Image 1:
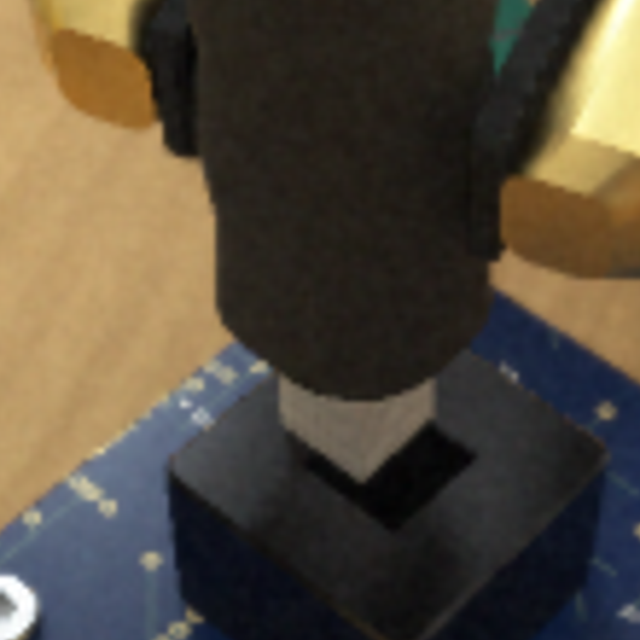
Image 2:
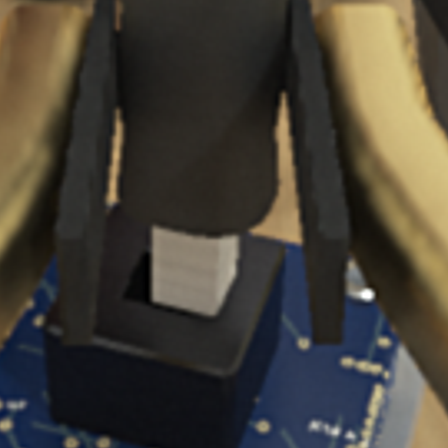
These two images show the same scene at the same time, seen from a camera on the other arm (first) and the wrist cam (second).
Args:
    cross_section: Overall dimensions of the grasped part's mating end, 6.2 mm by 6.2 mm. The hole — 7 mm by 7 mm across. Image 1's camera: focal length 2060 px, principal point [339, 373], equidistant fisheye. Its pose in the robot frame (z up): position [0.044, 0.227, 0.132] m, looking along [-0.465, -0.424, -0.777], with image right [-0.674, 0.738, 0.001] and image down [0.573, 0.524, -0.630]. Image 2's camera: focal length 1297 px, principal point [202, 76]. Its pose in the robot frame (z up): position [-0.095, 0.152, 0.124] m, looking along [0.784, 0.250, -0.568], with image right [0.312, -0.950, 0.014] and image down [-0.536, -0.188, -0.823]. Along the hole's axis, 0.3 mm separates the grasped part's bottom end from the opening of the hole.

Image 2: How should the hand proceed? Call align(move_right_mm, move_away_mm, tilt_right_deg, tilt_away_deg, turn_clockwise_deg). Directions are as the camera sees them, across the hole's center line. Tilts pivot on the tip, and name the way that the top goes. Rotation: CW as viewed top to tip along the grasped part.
align(-2.5, 1.4, -1, -2, 0)
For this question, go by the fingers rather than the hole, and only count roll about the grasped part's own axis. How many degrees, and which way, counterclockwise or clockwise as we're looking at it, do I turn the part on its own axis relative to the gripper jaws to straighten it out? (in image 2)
18 degrees counterclockwise
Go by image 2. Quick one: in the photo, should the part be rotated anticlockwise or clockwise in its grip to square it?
It should be rotated anticlockwise in its grip.
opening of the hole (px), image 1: [388, 458]
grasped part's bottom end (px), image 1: [357, 423]
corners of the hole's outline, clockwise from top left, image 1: [301, 461], [383, 389], [475, 455], [393, 530]
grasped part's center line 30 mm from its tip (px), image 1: [344, 41]
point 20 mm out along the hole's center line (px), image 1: [396, 216]
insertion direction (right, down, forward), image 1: [0.00, 0.63, 0.78]
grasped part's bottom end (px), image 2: [194, 288]
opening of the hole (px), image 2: [168, 280]
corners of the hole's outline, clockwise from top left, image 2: [146, 248], [214, 264], [191, 314], [120, 296]
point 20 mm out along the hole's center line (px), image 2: [167, 111]
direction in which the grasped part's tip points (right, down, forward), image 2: [-0.03, 0.84, 0.54]
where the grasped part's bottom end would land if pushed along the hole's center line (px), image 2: [194, 291]
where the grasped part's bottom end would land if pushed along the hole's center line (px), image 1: [357, 426]
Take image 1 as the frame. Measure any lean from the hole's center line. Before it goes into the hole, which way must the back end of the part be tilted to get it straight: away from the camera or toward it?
The back end must be tilted 2° away from the camera.
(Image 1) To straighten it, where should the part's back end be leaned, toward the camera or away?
It should be leaned away from the camera.
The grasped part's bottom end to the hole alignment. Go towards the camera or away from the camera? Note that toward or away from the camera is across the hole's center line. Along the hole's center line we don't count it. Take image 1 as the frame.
towards
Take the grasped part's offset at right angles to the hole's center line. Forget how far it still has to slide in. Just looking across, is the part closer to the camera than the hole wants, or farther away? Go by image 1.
farther away
